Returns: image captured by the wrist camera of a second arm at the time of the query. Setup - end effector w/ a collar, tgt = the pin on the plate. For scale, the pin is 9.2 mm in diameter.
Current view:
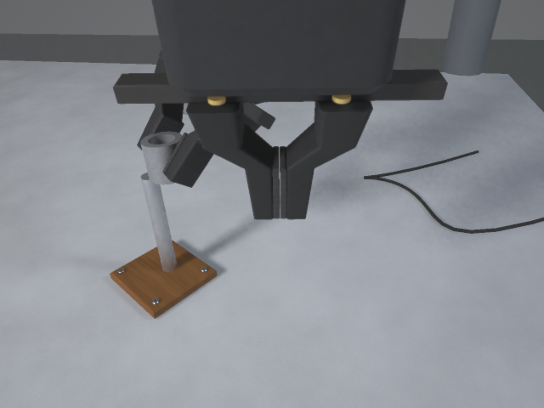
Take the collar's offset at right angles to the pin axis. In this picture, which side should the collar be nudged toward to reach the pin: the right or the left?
It should be nudged toward the left.
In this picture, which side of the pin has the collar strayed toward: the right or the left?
It has strayed toward the right.
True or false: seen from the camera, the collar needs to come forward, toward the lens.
False
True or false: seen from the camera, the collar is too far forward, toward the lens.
True
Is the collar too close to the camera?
Yes.
